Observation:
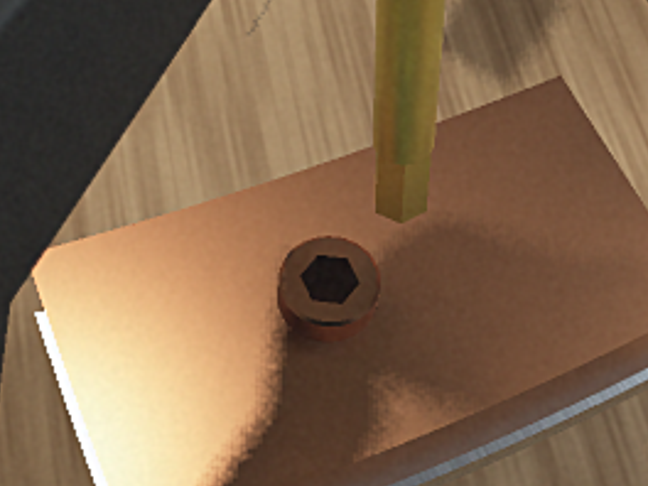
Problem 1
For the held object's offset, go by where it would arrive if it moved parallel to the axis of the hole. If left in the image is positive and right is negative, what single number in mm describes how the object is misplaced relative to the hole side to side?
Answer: -5 mm

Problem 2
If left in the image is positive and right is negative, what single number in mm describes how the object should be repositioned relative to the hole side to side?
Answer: +5 mm

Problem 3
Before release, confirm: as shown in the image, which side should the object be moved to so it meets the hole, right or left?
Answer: Left

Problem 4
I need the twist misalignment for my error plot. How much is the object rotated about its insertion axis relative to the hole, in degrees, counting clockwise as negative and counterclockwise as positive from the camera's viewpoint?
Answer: -24°

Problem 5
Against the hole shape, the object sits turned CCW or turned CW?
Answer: CW

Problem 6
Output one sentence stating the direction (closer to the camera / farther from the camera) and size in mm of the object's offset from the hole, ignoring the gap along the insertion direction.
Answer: The object is 5 mm farther from the camera.

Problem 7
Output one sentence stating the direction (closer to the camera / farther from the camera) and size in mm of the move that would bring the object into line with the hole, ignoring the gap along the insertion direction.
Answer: Move it 5 mm closer to the camera.

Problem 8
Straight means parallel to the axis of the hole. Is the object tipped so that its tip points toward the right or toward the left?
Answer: Its tip points toward the right.

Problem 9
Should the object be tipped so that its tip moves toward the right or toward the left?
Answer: Its tip should move toward the left.

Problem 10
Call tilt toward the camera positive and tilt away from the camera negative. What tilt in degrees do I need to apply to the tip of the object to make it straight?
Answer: -8°
